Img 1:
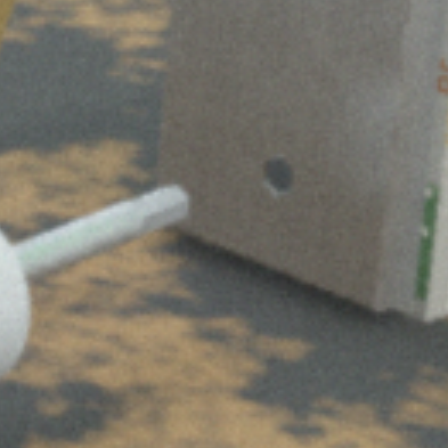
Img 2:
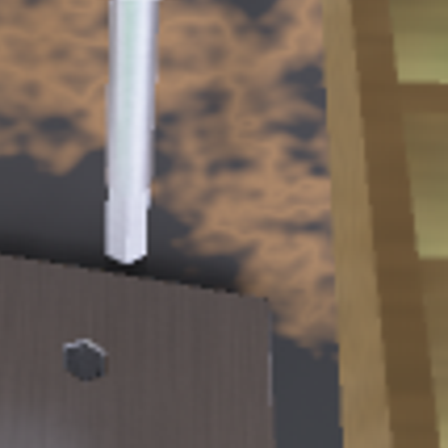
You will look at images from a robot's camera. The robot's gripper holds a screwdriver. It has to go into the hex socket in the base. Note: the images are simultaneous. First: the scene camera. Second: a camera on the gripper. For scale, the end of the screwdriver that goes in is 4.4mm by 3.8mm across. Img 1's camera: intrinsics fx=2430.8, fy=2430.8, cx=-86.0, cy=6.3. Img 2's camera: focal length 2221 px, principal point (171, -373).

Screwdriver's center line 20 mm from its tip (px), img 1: (79, 241)
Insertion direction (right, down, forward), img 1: [0.76, -0.13, 0.63]
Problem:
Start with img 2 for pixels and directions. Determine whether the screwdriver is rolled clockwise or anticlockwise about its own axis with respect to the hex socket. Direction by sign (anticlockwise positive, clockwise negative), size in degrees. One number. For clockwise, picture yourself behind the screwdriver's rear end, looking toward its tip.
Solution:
-1
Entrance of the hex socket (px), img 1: (277, 175)
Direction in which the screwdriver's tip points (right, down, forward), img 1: [0.61, -0.15, 0.78]
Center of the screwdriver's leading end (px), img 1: (175, 202)
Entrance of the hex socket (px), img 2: (84, 360)
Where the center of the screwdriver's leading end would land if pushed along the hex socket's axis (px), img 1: (277, 175)
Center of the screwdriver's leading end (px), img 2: (126, 247)
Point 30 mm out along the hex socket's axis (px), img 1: (98, 221)
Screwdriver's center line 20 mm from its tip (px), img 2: (131, 106)
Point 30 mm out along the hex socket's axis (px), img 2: (157, 162)
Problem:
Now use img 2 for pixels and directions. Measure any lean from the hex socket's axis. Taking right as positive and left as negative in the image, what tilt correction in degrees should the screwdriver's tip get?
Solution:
-12°
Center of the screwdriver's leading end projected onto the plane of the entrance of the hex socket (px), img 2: (84, 360)
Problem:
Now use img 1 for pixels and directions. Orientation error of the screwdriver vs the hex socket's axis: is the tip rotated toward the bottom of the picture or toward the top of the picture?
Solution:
Up
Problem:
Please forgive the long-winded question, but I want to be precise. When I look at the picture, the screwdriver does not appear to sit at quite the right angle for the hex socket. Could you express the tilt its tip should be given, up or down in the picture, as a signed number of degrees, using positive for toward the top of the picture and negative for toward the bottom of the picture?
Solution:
-4°
